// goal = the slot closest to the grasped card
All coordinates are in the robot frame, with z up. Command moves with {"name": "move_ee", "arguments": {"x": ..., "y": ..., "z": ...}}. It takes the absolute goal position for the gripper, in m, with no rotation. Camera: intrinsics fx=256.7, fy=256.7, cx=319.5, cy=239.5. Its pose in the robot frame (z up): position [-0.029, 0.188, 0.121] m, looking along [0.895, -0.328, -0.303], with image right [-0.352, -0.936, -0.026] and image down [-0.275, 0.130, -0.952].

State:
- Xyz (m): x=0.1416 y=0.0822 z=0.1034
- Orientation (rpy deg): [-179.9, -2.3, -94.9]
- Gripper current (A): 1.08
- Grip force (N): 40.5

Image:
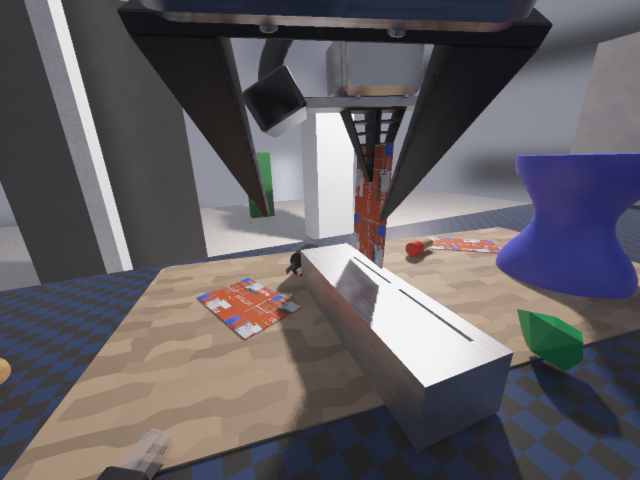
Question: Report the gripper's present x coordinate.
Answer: 0.1416 m
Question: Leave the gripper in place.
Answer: {"name": "move_ee", "arguments": {"x": 0.1416, "y": 0.0822, "z": 0.1034}}
